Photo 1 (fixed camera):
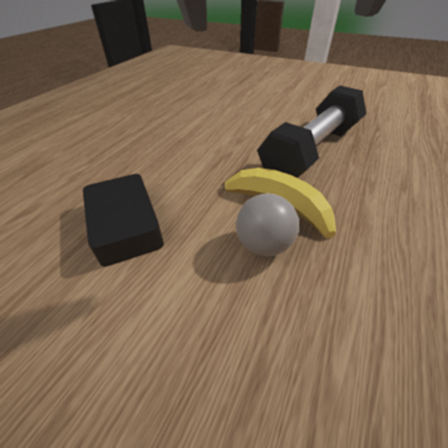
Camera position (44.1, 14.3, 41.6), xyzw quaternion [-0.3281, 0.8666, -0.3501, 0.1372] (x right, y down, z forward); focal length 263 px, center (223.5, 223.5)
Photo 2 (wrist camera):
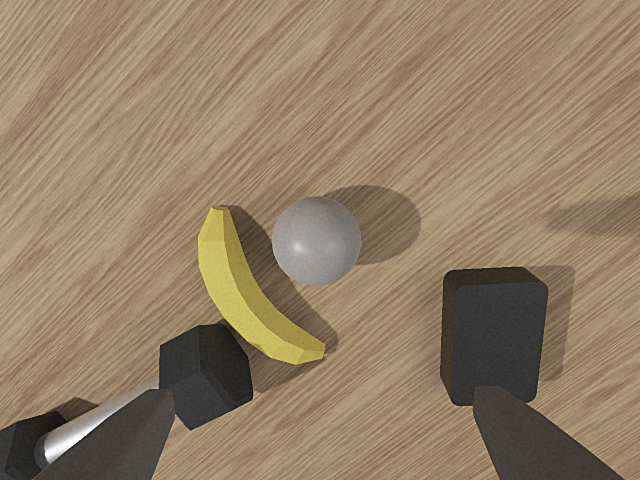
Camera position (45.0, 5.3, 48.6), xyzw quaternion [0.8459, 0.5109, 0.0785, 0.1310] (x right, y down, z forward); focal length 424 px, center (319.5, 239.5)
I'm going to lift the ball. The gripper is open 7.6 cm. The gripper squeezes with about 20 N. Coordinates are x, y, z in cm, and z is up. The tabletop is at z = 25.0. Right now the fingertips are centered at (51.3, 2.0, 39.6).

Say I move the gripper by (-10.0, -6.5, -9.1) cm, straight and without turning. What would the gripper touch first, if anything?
Nothing

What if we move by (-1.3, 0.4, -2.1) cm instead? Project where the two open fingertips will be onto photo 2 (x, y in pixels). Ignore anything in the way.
(183, 315) and (444, 312)

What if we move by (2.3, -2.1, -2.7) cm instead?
(187, 424) and (413, 422)

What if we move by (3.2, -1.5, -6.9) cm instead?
(237, 364) and (413, 362)
